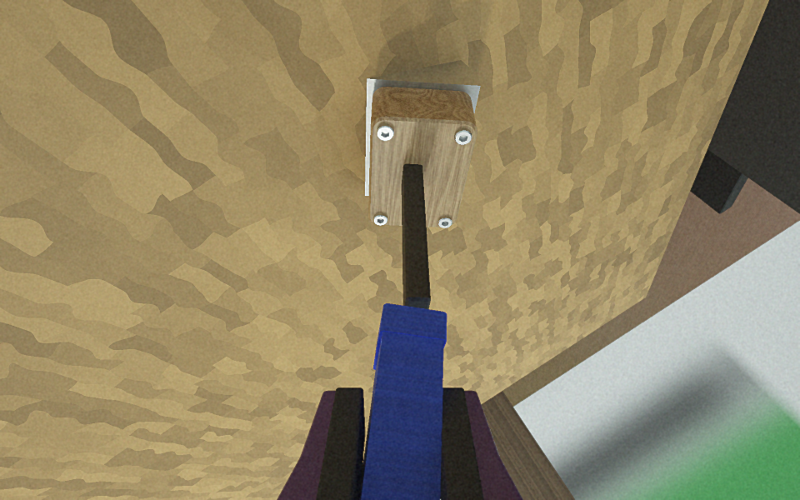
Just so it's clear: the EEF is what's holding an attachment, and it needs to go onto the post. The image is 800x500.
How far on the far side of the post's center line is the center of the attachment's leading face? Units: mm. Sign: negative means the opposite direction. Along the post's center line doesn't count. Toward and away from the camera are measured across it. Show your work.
Leading end at [410, 328], post at [416, 310]
Gap along the axis ≈ 7.8 mm
Pushed straight on, it lands at [409, 306]
Its miss has a component of 5.0 px towards the camera
Scale that way ≈ 1.76 px/mm
Offset = 5.0 / 1.76 = 2.8 mm
=> -2.8
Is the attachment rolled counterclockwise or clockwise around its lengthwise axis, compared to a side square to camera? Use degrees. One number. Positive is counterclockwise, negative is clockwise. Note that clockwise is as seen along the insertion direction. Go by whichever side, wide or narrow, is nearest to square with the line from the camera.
-6
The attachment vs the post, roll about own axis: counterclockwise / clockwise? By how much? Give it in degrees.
3° clockwise
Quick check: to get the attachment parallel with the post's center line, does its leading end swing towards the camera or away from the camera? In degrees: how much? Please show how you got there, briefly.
If it were straight, the attachment would be seen about 60° from end-on
It's seen about 57° from end-on
Its tail end leans 60 - 57 = 3° towards the camera, so its leading end points away from the camera
=> 3° towards
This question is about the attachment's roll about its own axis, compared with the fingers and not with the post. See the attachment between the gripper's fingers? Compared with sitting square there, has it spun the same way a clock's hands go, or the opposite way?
It has spun the same way as a clock's hands, by 7°.
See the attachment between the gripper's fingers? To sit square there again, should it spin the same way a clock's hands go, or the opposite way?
It should spin the opposite way to a clock's hands, by 7°.
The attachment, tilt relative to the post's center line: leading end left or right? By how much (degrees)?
5° right
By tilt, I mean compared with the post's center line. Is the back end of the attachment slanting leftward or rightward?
It slants leftward.
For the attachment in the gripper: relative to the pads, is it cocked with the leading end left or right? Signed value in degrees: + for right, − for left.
+5
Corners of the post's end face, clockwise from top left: [408, 300], [428, 301], [424, 320], [405, 319]
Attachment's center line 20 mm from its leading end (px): [404, 392]
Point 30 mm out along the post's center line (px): [420, 406]
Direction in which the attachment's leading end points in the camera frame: [0.09, -0.74, 0.67]
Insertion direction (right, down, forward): [-0.01, -0.77, 0.64]
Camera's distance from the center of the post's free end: 14.3 cm
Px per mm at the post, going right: 3.2
